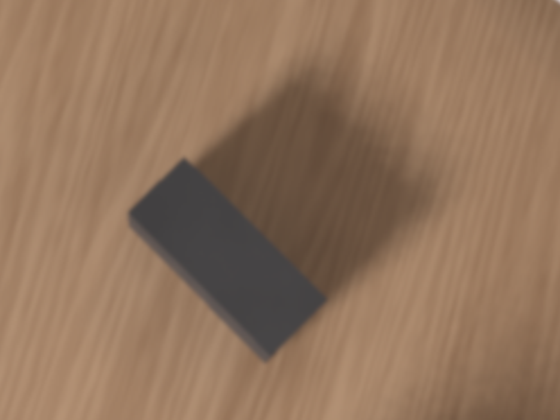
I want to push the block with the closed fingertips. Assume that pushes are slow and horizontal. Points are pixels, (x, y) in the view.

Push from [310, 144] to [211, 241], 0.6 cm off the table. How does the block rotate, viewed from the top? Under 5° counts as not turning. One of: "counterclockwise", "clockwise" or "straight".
counterclockwise
